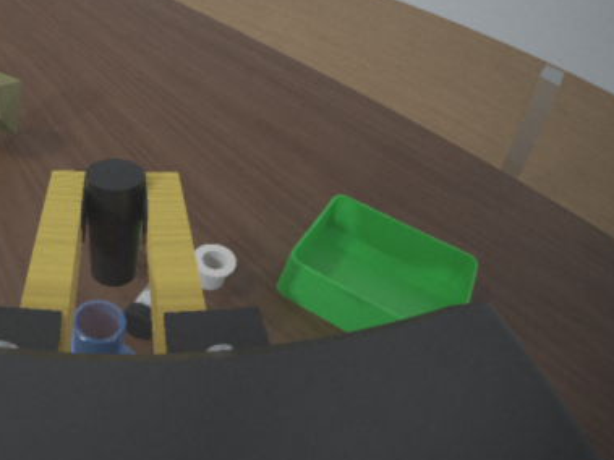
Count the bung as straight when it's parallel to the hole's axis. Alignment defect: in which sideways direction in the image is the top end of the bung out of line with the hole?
Left
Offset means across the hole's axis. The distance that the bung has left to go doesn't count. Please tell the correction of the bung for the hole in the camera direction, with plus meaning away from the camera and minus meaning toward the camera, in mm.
-1.5 mm
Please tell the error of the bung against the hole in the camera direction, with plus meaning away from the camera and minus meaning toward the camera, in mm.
+1.5 mm
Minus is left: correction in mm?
-3.9 mm
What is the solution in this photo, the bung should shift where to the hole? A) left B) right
A
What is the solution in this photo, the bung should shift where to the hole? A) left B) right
A
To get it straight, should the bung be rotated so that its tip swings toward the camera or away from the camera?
Away from the camera
